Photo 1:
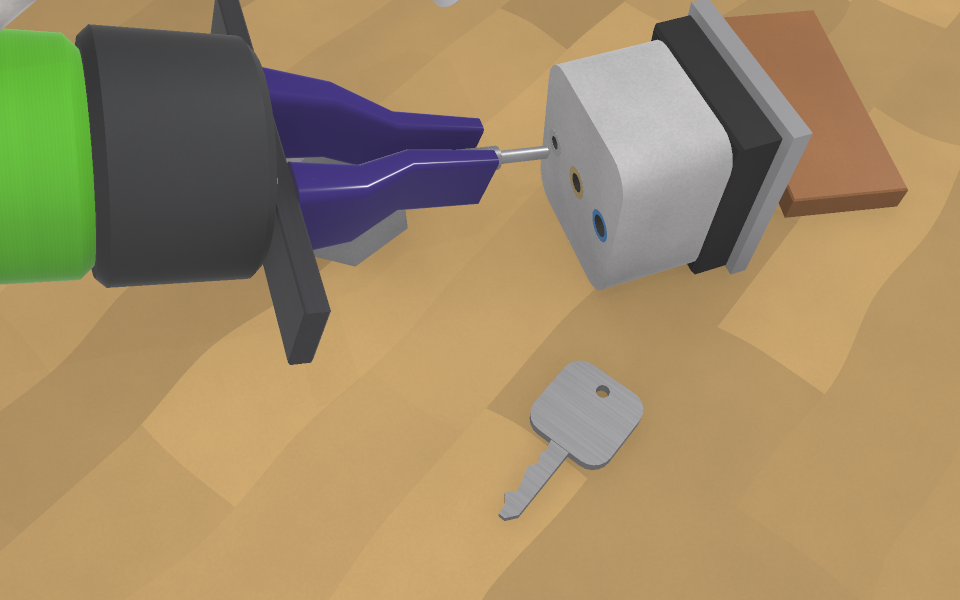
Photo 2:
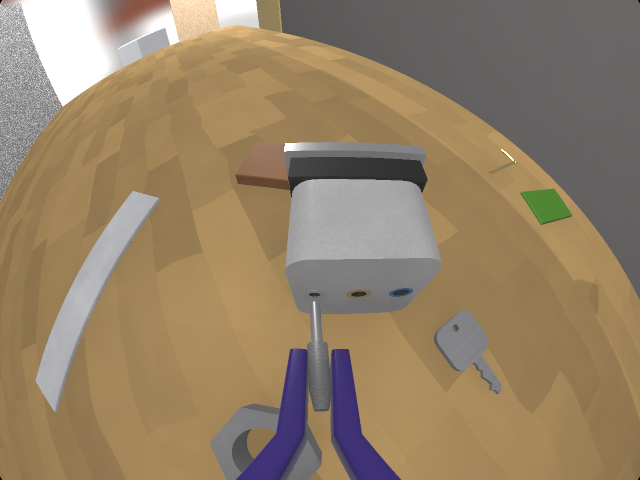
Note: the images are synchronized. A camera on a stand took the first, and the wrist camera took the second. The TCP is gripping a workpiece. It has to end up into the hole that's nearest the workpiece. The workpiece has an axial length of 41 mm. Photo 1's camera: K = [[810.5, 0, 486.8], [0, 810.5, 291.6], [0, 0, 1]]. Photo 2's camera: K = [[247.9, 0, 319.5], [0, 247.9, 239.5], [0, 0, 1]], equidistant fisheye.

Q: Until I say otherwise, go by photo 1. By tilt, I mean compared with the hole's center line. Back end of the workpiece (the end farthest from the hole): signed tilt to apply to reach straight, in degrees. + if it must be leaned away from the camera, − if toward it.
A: 15°
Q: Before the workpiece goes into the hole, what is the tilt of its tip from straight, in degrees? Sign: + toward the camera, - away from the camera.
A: -15°
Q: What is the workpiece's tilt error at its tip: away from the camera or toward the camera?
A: The tip is off by 15° away from the camera.
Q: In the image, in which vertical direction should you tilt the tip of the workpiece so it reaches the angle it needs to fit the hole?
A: Up
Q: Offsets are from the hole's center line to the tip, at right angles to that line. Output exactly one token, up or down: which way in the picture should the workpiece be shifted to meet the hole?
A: up
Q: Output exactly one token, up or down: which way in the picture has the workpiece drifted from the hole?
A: down
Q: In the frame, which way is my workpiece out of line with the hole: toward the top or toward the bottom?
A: bottom
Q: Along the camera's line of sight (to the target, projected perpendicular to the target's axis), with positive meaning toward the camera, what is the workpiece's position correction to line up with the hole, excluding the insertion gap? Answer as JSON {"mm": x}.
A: {"mm": 2.7}
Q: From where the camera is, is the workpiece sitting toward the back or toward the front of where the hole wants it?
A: back
